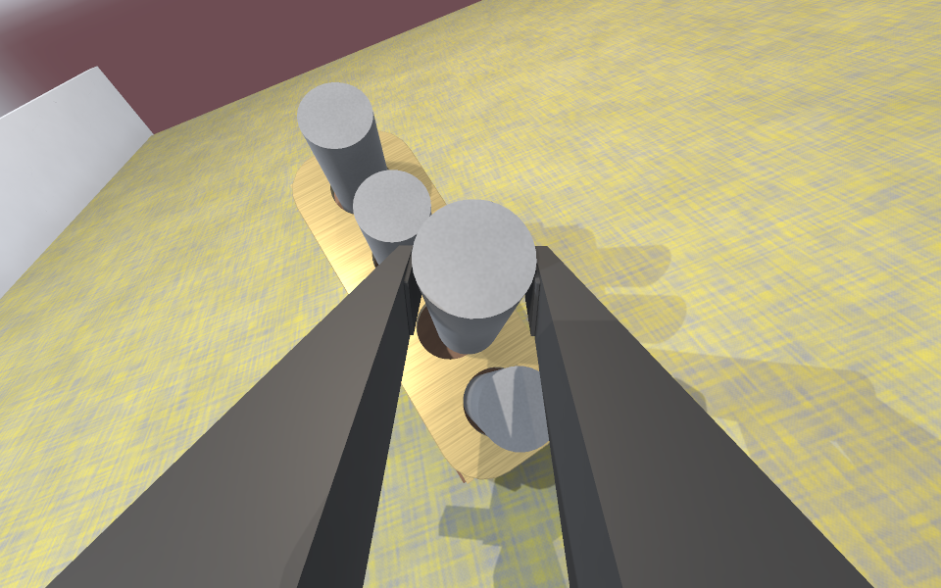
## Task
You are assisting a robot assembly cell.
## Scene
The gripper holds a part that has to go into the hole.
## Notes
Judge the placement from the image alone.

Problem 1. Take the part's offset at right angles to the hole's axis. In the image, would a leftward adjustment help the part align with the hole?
Yes
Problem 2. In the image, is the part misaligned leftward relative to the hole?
No
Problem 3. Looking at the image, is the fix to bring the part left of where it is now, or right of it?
The fix is to bring it left.
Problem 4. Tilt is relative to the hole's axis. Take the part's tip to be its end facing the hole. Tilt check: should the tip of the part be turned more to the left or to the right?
left
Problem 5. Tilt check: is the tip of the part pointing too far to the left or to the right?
right
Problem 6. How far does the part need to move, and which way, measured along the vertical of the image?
0.6 mm toward the top
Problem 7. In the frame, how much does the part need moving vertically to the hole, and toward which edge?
0.6 mm, toward the top edge
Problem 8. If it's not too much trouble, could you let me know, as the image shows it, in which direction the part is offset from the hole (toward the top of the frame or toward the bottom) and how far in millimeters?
Toward the bottom of the frame, 0.6 mm
